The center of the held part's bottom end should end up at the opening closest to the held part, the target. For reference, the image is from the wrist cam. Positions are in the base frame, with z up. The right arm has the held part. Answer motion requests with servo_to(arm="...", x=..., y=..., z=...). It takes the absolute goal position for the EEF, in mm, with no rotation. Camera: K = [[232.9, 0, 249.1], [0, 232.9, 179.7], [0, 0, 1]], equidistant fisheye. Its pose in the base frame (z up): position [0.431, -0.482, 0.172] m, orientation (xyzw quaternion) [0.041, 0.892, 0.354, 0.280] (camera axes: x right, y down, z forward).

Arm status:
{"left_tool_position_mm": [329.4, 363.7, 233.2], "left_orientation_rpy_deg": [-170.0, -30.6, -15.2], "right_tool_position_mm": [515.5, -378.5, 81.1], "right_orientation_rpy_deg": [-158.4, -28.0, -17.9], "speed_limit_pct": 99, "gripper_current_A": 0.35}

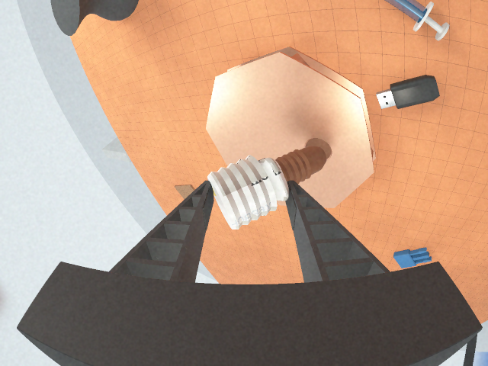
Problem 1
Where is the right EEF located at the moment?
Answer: [515.5, -378.5, 81.1]
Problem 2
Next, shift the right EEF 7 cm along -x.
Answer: servo_to(arm="right", x=445.5, y=-378.5, z=81.1)
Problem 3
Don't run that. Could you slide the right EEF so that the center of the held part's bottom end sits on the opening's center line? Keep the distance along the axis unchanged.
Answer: servo_to(arm="right", x=520.3, y=-377.0, z=81.1)
